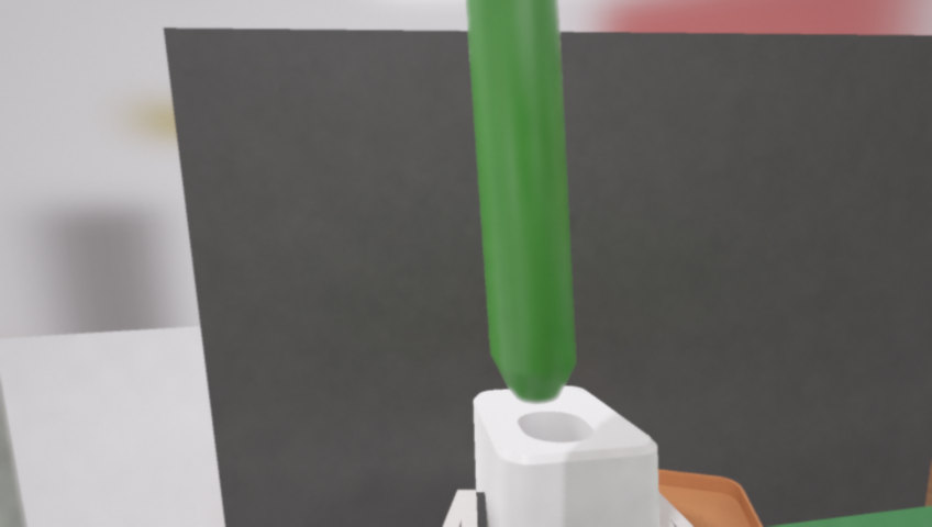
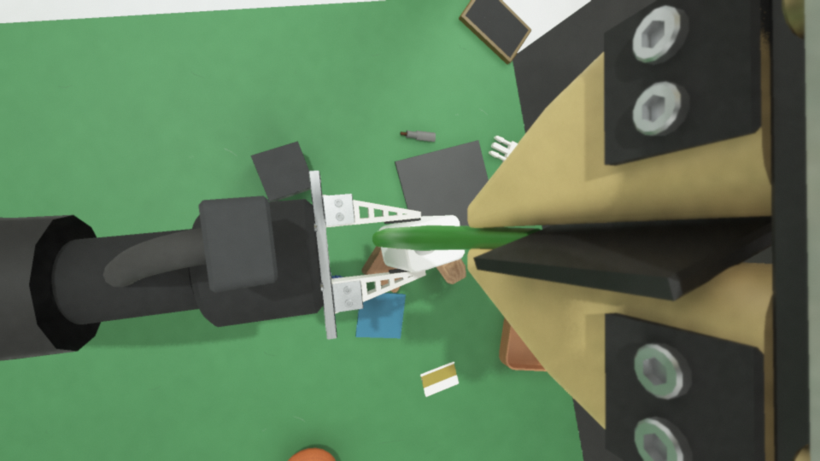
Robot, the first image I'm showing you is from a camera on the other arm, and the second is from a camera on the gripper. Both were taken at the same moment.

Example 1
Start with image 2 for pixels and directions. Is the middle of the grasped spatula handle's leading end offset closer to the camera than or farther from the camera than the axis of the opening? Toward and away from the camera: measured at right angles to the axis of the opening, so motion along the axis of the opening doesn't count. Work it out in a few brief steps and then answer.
Image 2: leading end at [381, 237], opening at [425, 243]
Image 1: leading end at [533, 390], opening at [554, 425]
Let g be the gap along the axis, d the offset away from image 2's camera, and s the offset downward in image 2
s ≈ -1.2 mm
In image 2 it looks -22.1 mm out along the axis: 0.48 g + 0.87 d = -22.1
In image 1 it looks 3.6 mm out along the axis: 0.94 g + 0.33 d - 0.01 s = 3.6
Solving: g = 15.8 mm, d = -34.1 mm
Answer: closer

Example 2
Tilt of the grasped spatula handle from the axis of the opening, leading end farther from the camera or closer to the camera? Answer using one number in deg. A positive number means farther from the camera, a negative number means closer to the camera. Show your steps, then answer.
If it were straight, the grasped spatula handle would be seen about 22° from end-on
It's seen about 15° from end-on
Its tail end leans 22 - 15 = 7° closer to the camera, so its leading end points farther from the camera
Answer: 7

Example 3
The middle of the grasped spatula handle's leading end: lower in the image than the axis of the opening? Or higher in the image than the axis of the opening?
higher

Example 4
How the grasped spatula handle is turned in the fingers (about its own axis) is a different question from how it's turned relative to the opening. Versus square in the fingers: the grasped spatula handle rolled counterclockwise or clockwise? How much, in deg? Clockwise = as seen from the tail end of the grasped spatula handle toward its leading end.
counterclockwise, 19°

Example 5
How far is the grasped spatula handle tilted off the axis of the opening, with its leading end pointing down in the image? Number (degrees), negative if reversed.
1
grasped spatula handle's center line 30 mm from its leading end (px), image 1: [516, 116]
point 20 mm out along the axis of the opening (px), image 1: [550, 317]
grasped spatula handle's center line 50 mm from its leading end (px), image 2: [416, 237]
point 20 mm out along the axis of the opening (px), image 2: [443, 245]
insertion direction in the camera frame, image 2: [-0.45, -0.02, 0.90]
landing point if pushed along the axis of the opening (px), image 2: [370, 236]

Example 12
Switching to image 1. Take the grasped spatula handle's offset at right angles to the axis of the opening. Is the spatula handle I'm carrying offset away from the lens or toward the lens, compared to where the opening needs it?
It's offset toward the lens.
